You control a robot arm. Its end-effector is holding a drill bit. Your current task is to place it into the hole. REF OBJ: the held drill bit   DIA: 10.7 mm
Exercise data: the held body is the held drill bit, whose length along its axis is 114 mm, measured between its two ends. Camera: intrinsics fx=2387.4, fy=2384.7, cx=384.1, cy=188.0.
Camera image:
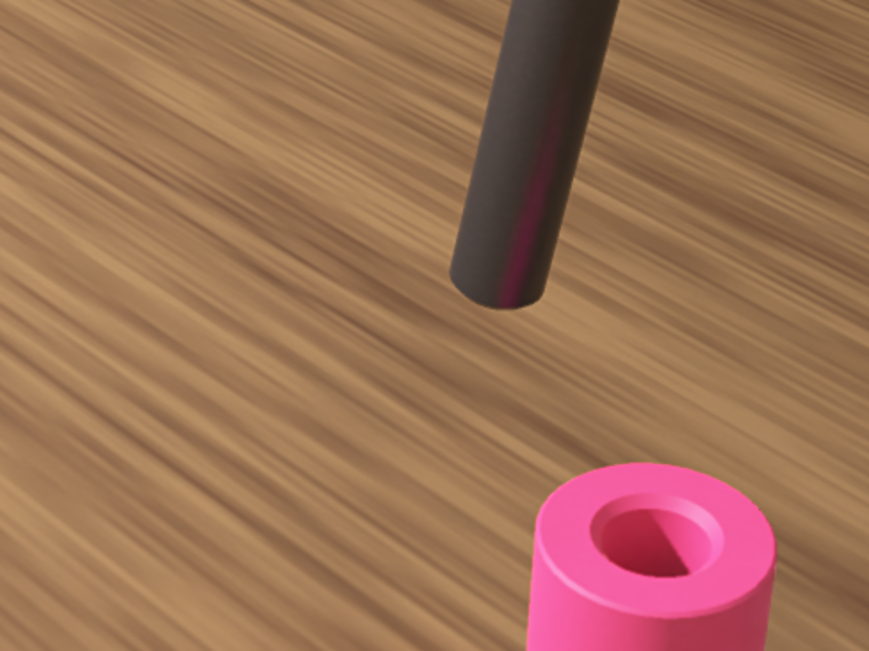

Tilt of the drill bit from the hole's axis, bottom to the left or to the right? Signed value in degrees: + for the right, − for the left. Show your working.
Bottom at (495, 287)
30 mm back along its center line: (552, 53)
If it were straight, that would be at (509, 43)
The difference has a component of 43.6 px to the right
At about 9.73 px/mm, that's 43.6 / 9.73 = 4.5 mm
Its upper end leans asin(4.5 / 30) = 9° that way, so its bottom points to the left
Final answer: -9

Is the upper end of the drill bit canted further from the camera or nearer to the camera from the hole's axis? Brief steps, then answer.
If it were straight, the drill bit would be seen about 57° from end-on
It's seen about 55° from end-on
Its upper end leans 57 - 55 = 2° nearer to the camera, so its bottom points further from the camera
Final answer: nearer

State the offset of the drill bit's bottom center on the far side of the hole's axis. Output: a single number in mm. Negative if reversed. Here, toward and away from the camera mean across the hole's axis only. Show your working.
Bottom at (495, 287), hole at (656, 534)
Gap along the axis ≈ 8.7 mm
Pushed straight in, it lands at (491, 352)
Its miss has a component of 165.7 px further from the camera
Scale that way ≈ 5.63 px/mm
Offset = 165.7 / 5.63 = 29.4 mm
Final answer: 29.4

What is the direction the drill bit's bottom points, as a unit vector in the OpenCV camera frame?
[-0.17, 0.82, 0.54]

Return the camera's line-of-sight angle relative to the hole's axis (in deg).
52 deg
